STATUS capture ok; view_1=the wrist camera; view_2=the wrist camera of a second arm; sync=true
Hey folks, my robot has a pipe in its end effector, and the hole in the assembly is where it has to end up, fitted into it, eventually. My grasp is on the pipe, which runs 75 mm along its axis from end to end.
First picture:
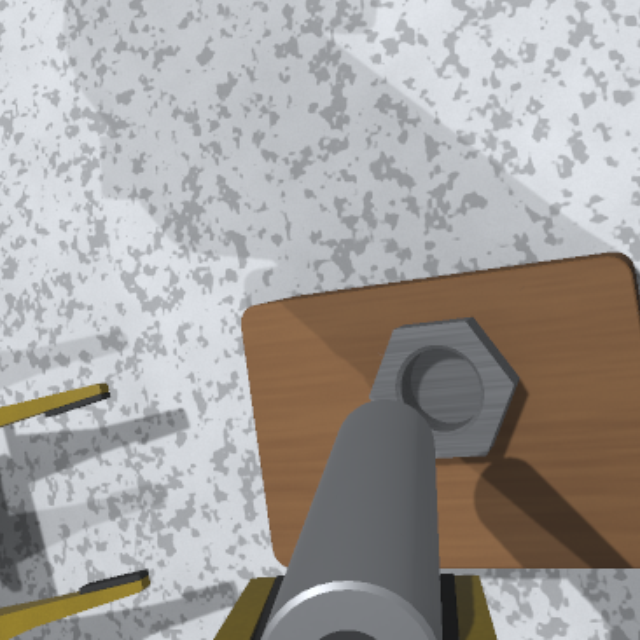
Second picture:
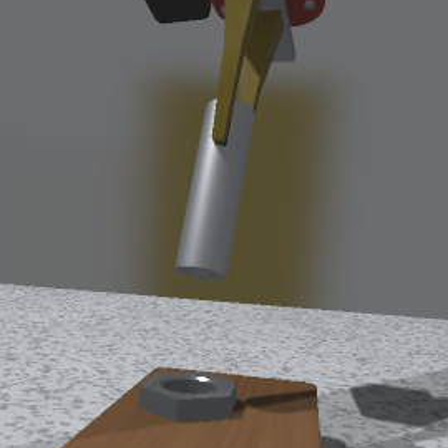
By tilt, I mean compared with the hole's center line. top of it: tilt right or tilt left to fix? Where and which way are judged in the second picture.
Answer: left

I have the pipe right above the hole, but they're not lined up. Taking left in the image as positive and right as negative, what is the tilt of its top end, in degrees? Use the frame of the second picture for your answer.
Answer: -7.4°

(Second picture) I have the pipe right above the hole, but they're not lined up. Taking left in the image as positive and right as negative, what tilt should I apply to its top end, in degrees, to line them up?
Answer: 7.4°

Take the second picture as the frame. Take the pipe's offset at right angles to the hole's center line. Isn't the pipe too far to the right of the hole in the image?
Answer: Yes

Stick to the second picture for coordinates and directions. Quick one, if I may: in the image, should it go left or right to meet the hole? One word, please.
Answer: left

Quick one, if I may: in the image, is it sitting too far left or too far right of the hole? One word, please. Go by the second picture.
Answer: right

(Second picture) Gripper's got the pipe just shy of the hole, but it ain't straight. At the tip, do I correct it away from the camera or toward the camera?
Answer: Away

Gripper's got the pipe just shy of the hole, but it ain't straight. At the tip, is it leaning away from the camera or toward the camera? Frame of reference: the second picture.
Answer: Toward

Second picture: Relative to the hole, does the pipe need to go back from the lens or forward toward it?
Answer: Forward toward the lens, 0.9 mm.

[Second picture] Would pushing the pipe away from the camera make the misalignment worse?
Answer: Yes
